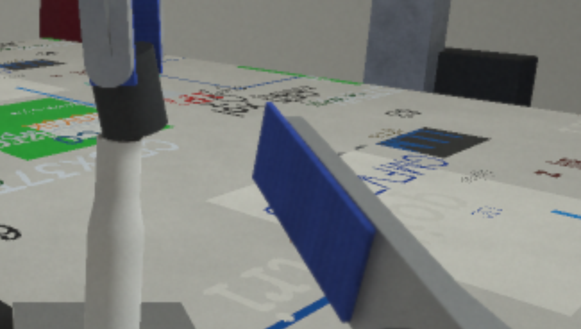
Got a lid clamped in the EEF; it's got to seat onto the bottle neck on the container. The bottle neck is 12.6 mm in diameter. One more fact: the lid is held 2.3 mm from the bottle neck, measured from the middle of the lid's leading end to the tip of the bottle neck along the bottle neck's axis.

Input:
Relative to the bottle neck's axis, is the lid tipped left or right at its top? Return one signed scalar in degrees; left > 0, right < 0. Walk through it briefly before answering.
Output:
Lower end at (134, 127)
10 mm back along its center line: (127, 94)
If it were straight, that would be at (136, 92)
The difference has a component of 8.5 px left
At about 3.7 px/mm, that's 8.5 / 3.7 = 2.3 mm
Its top leans asin(2.3 / 10) = 13° that way, so its lower end points right
Answer: 13

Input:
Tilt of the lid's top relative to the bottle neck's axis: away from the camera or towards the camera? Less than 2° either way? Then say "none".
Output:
towards
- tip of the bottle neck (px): (119, 136)
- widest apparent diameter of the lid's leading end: 67 px
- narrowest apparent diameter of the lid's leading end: 22 px
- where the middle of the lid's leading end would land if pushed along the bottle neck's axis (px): (134, 135)
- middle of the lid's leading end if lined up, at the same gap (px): (119, 127)
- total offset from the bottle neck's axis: 4.2 mm
